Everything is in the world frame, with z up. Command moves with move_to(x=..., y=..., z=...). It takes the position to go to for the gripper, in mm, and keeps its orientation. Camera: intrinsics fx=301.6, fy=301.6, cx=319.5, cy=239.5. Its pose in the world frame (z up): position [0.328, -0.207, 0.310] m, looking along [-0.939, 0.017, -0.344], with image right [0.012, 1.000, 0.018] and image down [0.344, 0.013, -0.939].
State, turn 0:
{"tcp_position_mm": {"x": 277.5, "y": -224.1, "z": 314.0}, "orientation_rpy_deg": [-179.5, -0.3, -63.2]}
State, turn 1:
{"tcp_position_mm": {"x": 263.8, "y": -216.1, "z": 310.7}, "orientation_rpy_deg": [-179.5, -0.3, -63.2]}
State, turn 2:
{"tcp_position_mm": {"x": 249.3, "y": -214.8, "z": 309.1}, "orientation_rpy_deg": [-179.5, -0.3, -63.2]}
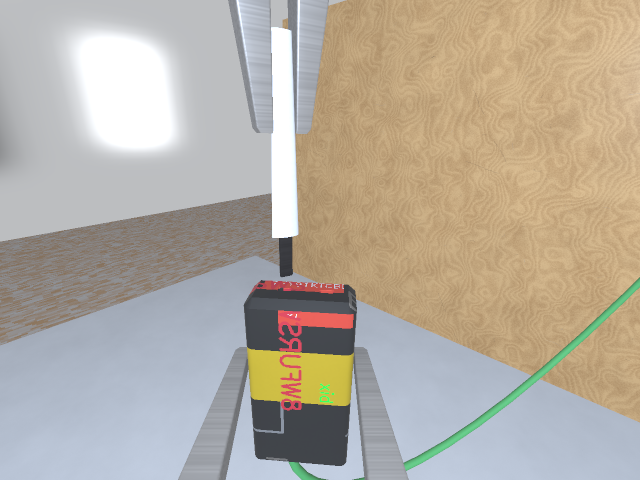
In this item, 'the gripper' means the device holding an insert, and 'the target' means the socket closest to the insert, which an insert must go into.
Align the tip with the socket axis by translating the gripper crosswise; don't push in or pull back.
move_to(x=252.6, y=-215.1, z=309.1)
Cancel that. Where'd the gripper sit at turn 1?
{"x": 263.8, "y": -216.1, "z": 310.7}
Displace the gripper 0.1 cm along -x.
move_to(x=248.3, y=-214.8, z=309.1)
